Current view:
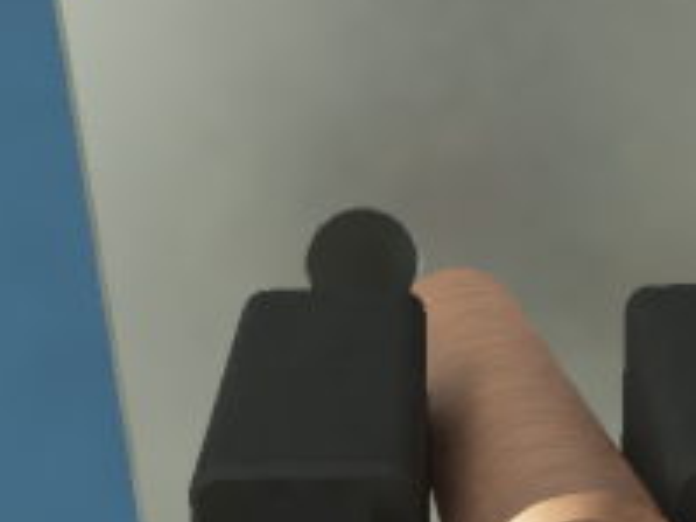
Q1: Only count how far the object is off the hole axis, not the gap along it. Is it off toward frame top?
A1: No
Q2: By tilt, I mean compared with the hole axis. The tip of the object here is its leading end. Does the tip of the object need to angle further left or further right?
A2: Further right
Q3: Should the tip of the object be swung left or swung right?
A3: It should be swung right.
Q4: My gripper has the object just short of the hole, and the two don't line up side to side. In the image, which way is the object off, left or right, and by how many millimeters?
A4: Right, 8.5 mm
